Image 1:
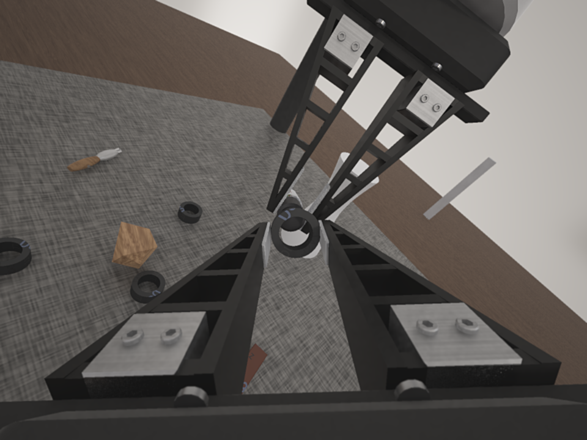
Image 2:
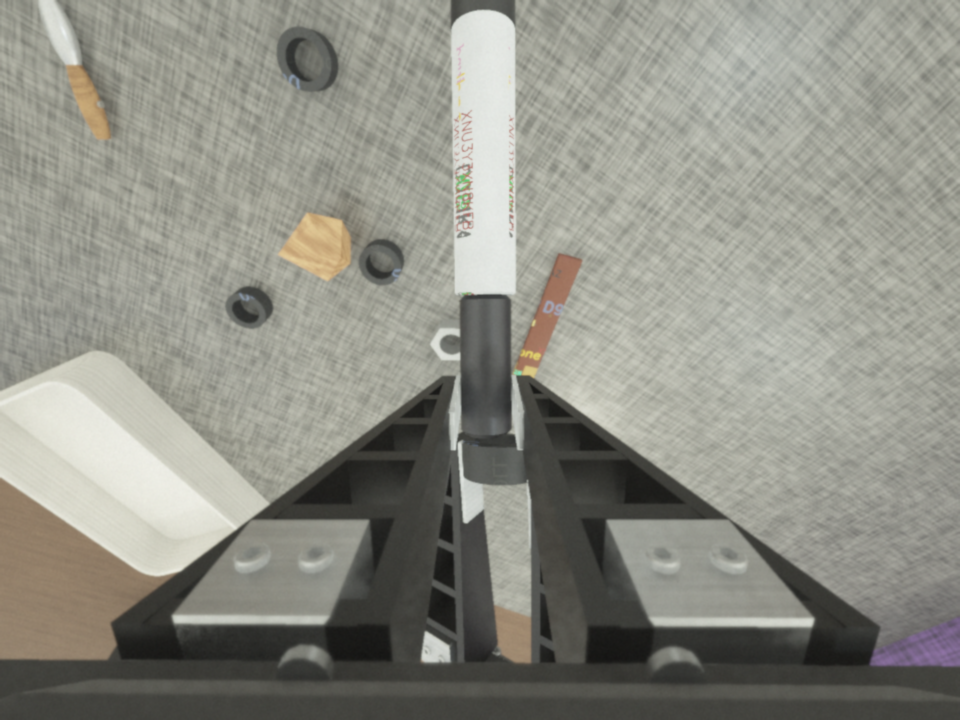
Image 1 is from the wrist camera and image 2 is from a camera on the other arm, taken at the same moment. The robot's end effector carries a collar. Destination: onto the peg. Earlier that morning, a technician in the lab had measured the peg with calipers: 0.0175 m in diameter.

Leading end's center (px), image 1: [293, 230]
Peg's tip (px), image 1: [291, 218]
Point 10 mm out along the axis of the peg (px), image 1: [291, 221]
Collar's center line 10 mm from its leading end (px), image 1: [295, 232]
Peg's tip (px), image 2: [486, 432]
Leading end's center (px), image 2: [500, 439]
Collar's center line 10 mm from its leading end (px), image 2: [500, 467]
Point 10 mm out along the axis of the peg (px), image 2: [486, 460]
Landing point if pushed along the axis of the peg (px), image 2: [500, 428]
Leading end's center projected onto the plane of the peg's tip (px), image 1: [293, 229]
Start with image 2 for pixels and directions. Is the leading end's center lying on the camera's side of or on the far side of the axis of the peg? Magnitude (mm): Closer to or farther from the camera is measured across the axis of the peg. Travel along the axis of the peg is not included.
Far side, 4.9 mm
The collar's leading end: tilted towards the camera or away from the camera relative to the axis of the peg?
Away
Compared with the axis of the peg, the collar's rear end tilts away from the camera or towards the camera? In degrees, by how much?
Towards, 6.4°
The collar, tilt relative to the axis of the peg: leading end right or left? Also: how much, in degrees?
0.0°
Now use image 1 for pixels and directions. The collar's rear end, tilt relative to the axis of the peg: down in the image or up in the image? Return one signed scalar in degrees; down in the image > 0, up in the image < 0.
-5.4
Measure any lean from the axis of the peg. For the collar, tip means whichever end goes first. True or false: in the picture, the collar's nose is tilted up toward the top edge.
False
